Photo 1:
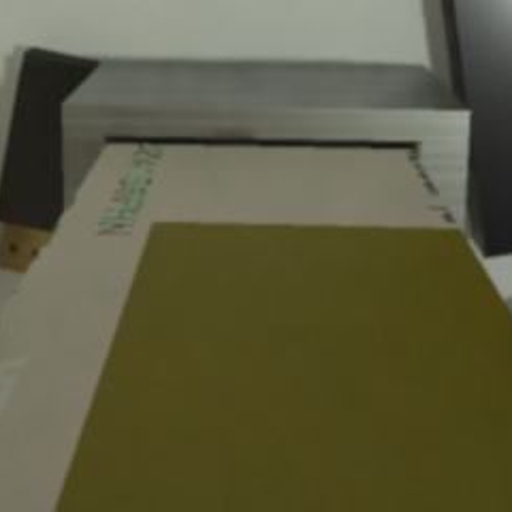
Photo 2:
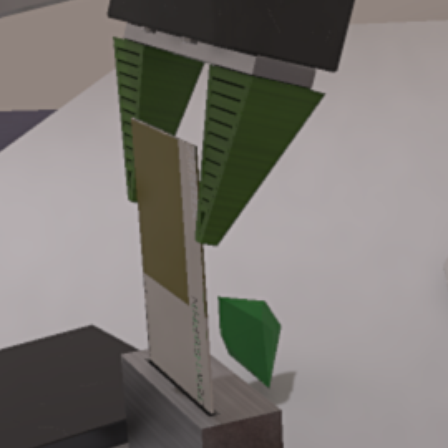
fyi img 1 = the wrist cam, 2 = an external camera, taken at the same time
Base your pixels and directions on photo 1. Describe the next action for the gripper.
It's lined up and straight, so slide it straight in.
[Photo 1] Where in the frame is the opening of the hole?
(259, 148)
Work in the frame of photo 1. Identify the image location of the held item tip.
(258, 148)
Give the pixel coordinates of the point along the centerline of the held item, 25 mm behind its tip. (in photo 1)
(258, 205)
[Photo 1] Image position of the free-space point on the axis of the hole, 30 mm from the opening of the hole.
(259, 220)
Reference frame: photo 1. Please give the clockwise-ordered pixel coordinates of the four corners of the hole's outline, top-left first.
(104, 139), (417, 144), (416, 158), (104, 152)
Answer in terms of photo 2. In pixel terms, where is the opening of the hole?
(180, 385)
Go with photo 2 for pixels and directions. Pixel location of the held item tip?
(179, 384)
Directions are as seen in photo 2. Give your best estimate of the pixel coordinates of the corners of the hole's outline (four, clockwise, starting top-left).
(146, 359), (153, 357), (217, 414), (210, 415)
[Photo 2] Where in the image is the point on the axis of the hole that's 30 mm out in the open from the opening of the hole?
(173, 299)
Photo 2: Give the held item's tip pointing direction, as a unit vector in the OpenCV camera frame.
[0.07, 0.96, 0.26]
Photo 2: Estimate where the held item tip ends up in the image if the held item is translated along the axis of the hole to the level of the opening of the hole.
(179, 385)
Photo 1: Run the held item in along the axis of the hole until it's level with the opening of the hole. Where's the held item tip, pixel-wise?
(258, 148)
